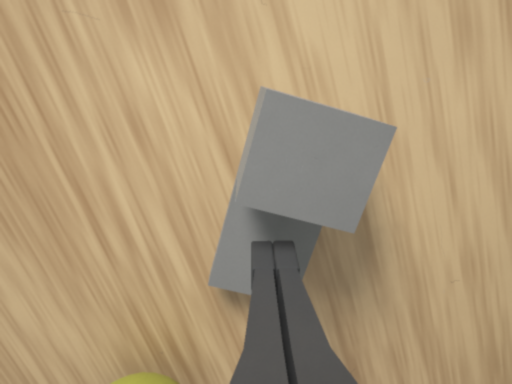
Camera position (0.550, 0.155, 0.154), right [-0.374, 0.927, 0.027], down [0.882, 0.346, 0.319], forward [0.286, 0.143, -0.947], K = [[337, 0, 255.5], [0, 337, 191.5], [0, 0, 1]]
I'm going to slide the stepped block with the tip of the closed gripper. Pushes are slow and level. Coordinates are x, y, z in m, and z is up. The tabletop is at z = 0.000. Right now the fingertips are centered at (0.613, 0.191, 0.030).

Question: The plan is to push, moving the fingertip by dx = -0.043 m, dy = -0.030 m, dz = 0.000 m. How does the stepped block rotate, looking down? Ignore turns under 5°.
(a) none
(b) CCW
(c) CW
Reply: c

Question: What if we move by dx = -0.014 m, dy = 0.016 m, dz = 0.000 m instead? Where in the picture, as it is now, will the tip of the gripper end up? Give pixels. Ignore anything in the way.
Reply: (320, 242)

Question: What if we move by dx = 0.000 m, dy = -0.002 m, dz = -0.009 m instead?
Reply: (265, 246)

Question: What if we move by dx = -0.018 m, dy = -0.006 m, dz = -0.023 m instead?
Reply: (270, 197)

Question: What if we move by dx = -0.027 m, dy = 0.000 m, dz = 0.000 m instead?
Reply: (298, 201)
